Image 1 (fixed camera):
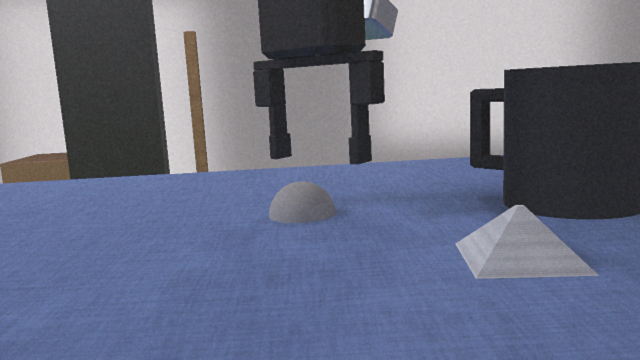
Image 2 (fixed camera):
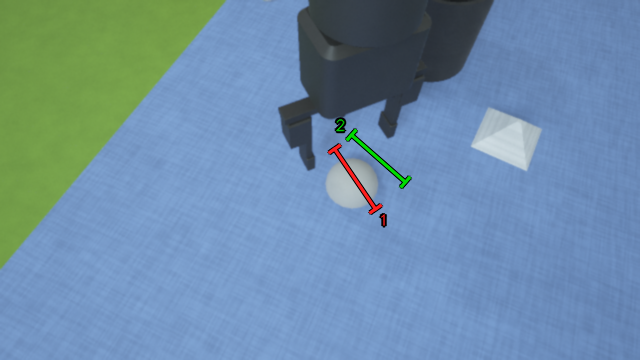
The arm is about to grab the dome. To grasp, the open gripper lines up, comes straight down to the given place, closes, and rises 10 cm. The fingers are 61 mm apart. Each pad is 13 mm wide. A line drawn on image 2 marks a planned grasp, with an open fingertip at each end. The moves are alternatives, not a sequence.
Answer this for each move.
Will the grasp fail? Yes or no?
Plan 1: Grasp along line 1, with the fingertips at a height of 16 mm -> Yes
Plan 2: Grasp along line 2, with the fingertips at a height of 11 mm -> Yes
